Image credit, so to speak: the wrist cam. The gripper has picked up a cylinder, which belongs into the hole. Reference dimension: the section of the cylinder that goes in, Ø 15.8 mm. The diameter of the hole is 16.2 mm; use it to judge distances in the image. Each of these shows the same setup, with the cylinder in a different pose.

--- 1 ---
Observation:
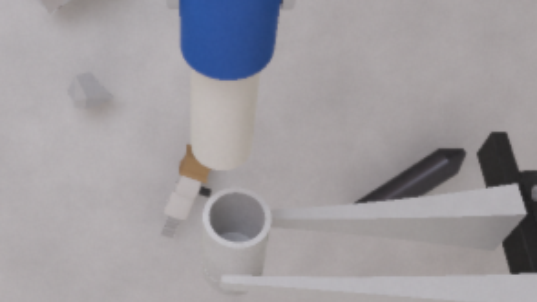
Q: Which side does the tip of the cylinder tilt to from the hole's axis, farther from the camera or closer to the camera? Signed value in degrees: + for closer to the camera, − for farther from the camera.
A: 0

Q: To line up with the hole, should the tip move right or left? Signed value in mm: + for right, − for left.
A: 5.7

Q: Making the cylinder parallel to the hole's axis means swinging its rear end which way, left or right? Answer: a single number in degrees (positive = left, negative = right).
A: 0

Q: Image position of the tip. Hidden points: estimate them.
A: (221, 147)

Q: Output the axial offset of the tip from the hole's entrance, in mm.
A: 27.6

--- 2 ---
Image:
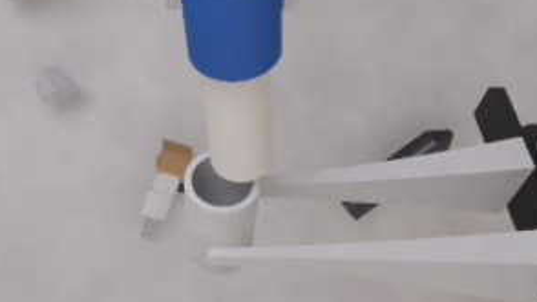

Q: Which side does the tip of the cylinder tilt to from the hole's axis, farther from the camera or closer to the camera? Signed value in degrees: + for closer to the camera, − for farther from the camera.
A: 2

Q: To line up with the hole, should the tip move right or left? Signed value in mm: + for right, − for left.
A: -4.6

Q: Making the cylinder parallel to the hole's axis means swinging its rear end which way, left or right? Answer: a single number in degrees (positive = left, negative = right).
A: -5

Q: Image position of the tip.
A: (241, 160)

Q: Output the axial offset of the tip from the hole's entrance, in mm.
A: 3.0

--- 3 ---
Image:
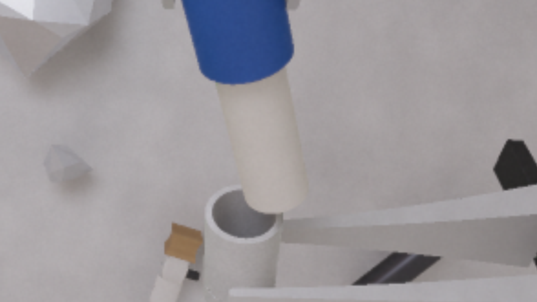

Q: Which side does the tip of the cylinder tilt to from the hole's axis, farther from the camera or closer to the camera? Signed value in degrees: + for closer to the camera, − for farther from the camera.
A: 4

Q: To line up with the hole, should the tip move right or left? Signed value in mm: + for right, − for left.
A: -7.7

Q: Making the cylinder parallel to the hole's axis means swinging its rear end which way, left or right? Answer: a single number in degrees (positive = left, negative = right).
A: -14

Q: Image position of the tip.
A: (277, 194)

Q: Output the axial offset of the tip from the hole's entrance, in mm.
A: 7.3

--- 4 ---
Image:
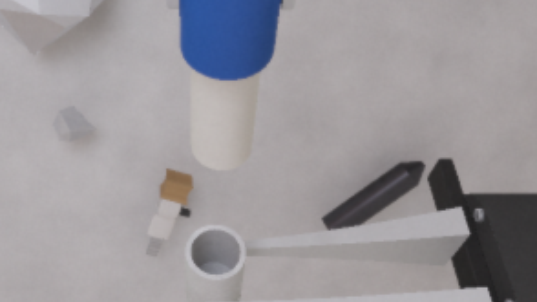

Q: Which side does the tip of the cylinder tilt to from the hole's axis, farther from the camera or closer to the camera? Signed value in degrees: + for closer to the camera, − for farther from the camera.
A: 0

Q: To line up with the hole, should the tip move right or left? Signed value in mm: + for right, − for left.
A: 0.0

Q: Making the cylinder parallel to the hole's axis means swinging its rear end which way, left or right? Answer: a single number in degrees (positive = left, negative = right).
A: 0

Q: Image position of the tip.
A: (221, 147)

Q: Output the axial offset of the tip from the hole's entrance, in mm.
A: 59.1

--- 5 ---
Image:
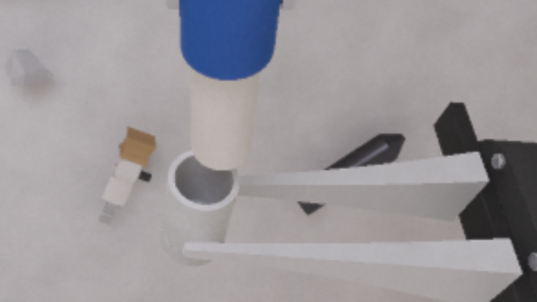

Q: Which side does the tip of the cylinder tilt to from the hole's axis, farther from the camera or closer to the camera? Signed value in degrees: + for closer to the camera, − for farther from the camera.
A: -2

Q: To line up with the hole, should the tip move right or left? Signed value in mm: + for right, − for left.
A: -2.8

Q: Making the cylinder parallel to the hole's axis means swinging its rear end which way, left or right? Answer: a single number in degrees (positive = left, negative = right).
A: -5

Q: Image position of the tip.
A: (221, 147)

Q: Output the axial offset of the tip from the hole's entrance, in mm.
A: 11.1

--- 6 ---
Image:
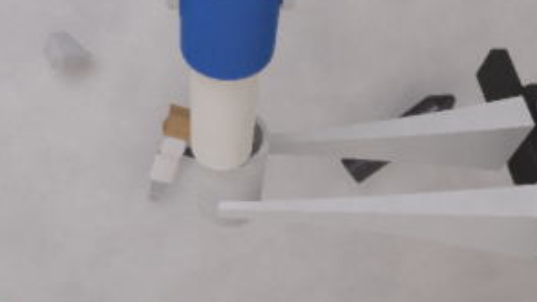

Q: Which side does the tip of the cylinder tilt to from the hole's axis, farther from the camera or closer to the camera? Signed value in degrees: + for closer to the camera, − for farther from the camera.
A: 0

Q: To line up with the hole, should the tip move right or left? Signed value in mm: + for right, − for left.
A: 2.8

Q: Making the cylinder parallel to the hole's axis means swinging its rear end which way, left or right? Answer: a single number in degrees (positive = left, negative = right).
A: 0

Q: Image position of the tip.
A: (221, 147)

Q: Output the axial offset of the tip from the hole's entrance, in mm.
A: 1.6

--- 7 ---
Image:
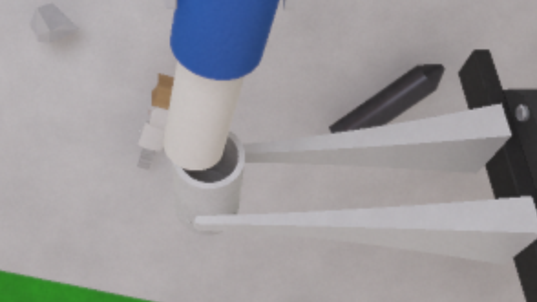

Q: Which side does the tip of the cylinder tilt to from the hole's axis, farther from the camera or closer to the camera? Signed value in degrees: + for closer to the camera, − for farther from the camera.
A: 6

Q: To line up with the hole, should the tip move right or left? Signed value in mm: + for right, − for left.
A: 4.2

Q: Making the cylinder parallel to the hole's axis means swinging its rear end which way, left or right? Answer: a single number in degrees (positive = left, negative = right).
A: 7

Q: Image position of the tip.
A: (192, 147)

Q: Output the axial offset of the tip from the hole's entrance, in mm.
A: 6.3

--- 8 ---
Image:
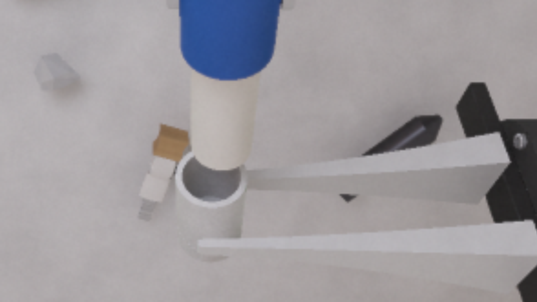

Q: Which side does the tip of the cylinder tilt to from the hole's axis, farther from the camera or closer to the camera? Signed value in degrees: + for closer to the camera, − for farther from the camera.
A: 0

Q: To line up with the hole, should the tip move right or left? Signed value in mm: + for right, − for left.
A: -2.3

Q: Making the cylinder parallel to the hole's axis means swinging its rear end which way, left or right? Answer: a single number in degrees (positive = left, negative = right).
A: 0

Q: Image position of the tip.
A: (221, 147)

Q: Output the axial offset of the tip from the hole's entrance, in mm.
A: 11.1
